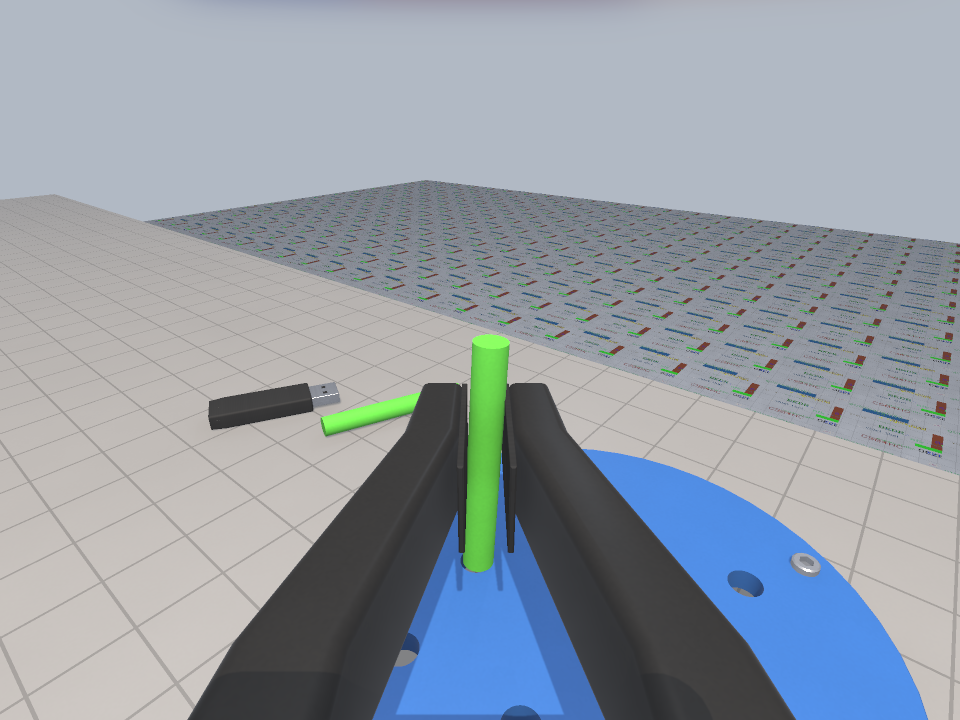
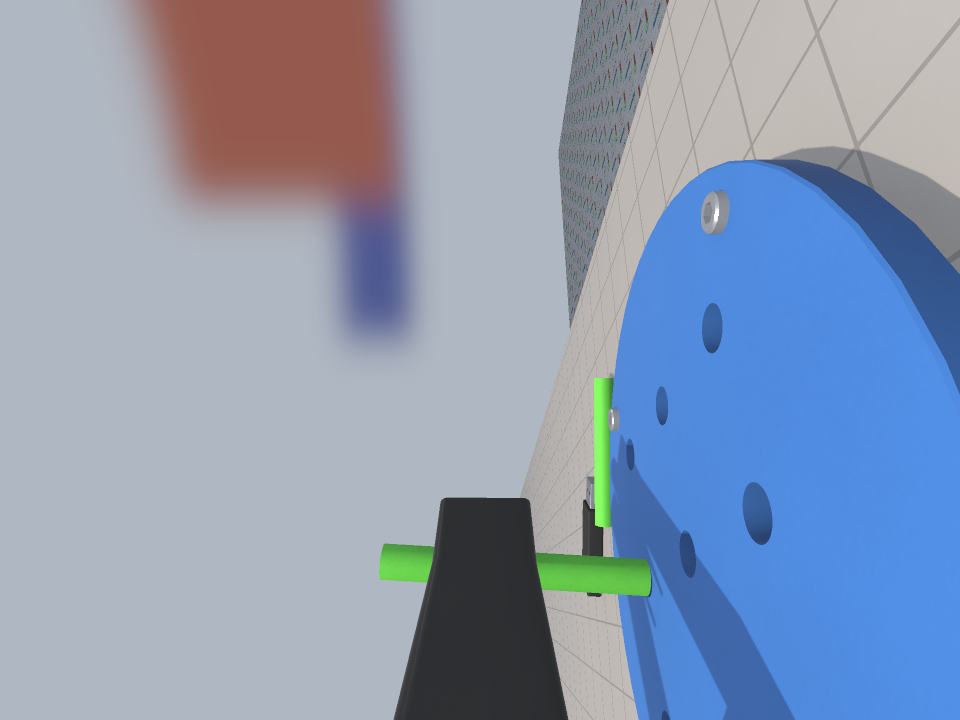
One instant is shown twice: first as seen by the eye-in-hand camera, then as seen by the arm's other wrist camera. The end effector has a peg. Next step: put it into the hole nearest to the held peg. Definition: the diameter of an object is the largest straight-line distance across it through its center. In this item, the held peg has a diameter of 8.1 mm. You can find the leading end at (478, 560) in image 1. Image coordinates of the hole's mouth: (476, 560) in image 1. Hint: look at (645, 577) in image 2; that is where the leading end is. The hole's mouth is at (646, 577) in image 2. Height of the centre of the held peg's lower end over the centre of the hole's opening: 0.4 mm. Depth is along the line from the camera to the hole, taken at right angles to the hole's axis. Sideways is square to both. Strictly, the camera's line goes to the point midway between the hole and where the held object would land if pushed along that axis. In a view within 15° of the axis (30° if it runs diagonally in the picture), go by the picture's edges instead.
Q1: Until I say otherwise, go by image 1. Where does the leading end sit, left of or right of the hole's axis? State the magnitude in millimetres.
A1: right, 0.5 mm

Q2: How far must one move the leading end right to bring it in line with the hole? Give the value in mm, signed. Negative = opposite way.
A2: -0.5

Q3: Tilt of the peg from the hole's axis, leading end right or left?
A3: left

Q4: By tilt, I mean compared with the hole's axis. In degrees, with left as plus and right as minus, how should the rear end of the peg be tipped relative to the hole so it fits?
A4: +3°

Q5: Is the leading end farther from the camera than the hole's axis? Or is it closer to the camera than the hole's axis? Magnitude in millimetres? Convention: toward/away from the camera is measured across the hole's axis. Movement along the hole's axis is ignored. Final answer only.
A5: closer, 0.3 mm

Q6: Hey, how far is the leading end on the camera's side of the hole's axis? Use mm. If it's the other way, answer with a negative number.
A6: +0.3

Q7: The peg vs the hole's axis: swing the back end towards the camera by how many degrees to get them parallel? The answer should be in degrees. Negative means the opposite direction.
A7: +2
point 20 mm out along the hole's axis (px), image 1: (476, 500)
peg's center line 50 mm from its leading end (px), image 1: (488, 390)
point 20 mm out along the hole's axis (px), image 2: (561, 577)
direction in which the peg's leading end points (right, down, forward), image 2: [1.00, 0.05, -0.02]
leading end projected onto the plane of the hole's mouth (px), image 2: (647, 577)
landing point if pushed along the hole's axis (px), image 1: (478, 561)

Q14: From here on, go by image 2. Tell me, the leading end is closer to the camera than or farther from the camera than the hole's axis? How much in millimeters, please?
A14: closer, 0.6 mm
